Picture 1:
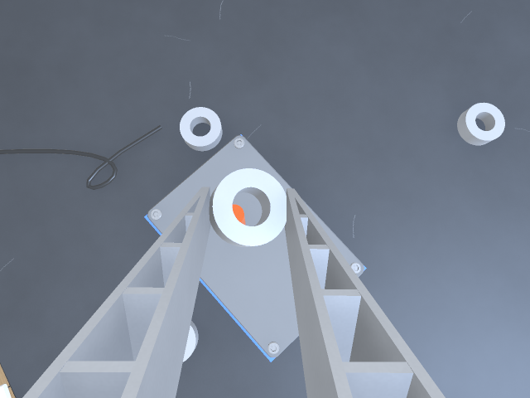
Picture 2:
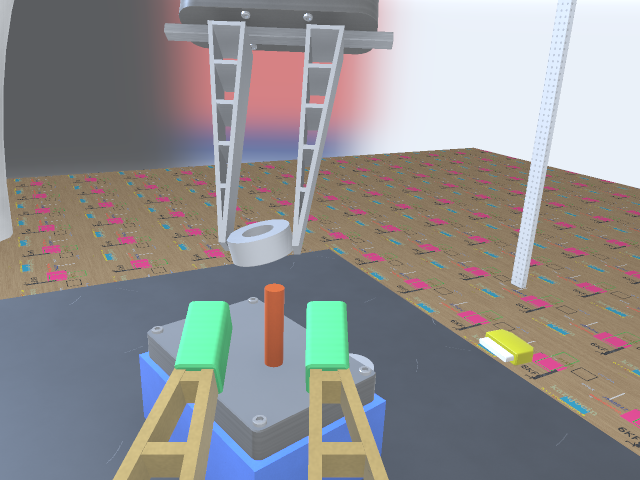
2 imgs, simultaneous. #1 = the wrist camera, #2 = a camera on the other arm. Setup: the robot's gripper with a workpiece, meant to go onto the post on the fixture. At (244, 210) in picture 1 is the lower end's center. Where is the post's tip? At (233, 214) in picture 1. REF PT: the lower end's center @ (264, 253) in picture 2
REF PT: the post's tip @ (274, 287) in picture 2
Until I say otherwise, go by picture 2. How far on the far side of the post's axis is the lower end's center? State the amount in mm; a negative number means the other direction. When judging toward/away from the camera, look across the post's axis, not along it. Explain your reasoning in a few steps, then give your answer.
Lower end at (264, 253), post at (274, 287)
Gap along the axis ≈ 18.6 mm
Pushed straight on, it lands at (264, 286)
Its miss has a component of 1.0 px farther from the camera
Scale that way ≈ 0.79 px/mm
Offset = 1.0 / 0.79 = 1.3 mm
So: 1.3
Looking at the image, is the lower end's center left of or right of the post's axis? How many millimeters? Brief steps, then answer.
Lower end at (264, 253), post at (274, 287)
Gap along the axis ≈ 18.6 mm
Pushed straight on, it lands at (264, 286)
Its miss has a component of 10.6 px left
Scale that way ≈ 1.92 px/mm
Offset = 10.6 / 1.92 = 5.5 mm
So: left, 5.5 mm
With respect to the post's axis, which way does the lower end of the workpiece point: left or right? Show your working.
Lower end at (264, 253)
10 mm back along its center line: (259, 235)
If it were straight, that would be at (264, 235)
The difference has a component of 5.1 px left
At about 1.98 px/mm, that's 5.1 / 1.98 = 2.6 mm
Its upper end leans asin(2.6 / 10) = 15° that way, so its lower end points right
So: right
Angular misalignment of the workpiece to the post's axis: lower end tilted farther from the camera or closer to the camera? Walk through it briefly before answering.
If it were straight, the workpiece would be seen about 69° from end-on
It's seen about 72° from end-on
Its upper end leans 72 - 69 = 3° farther from the camera, so its lower end points closer to the camera
So: closer
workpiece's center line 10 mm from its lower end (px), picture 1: (250, 207)
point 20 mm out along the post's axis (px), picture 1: (231, 208)
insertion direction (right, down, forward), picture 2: [-0.04, 0.94, 0.33]
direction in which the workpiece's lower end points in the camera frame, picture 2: [0.22, 0.92, 0.31]
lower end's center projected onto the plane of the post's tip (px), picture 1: (245, 215)
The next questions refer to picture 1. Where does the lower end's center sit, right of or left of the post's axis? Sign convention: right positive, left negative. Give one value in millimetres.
5.6
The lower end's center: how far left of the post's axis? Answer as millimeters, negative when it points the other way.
-5.6
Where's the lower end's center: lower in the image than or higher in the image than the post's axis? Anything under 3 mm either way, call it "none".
none
